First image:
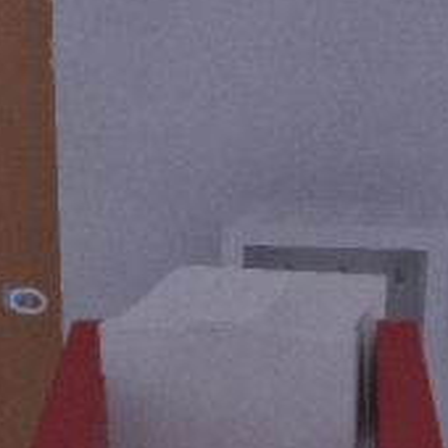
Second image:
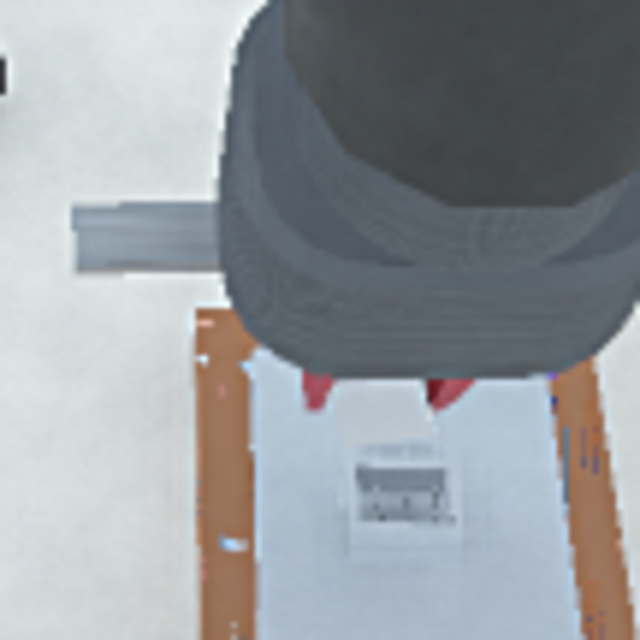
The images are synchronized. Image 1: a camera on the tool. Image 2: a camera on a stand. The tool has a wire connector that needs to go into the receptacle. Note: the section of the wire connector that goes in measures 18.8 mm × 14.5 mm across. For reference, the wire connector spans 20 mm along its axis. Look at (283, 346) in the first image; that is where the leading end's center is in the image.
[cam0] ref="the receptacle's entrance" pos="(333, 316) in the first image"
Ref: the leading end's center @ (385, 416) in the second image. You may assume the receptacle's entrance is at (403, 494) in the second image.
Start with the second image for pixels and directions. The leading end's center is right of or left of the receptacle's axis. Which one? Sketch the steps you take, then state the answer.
Leading end at (385, 416), receptacle at (403, 494)
Gap along the axis ≈ 20.5 mm
Pushed straight in, it lands at (377, 482)
Its miss has a component of 27.3 px left
Scale that way ≈ 4.83 px/mm
Offset = 27.3 / 4.83 = 5.7 mm
Answer: left
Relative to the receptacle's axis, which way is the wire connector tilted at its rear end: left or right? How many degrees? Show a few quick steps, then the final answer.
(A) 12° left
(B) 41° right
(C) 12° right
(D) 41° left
Leading end at (385, 416)
10 mm back along its center line: (378, 384)
If it were straight, that would be at (389, 383)
The difference has a component of 10.6 px left
At about 4.96 px/mm, that's 10.6 / 4.96 = 2.1 mm
Its rear end leans asin(2.1 / 10) = 12° that way, so its leading end points right
Answer: A
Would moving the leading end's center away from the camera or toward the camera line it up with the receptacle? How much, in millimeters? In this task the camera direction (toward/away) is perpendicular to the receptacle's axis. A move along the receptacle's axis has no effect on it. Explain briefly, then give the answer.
The second image: leading end at (385, 416), receptacle at (403, 494)
The first image: leading end at (283, 346), receptacle at (333, 316)
Let g be the gap along the axis, d the offset away from the second image's camera, and s the offset to the right in the second image
s ≈ -5.7 mm
In the second image it looks 15.2 mm out along the axis: 0.65 g + 0.76 d = 15.2
In the first image it looks 2.4 mm out along the axis: 0.3 g - 0.92 d + 0.26 s = 2.4
Solving: g = 20.5 mm, d = 2.5 mm
Answer: toward, 2.5 mm
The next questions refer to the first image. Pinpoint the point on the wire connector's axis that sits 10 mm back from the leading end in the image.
(257, 382)
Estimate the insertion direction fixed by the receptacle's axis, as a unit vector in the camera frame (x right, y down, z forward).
[-0.02, -0.35, 0.94]
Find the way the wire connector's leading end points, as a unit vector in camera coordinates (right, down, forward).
[0.19, -0.34, 0.92]
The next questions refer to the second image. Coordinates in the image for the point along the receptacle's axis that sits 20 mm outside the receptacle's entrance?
(411, 431)
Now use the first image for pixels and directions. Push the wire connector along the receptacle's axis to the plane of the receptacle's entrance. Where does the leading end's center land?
(284, 284)
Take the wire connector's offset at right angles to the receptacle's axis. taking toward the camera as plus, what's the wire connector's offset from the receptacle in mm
+3.6 mm
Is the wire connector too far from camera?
No
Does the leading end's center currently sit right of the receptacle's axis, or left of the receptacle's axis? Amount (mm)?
left, 5.0 mm
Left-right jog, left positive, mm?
-5.0 mm
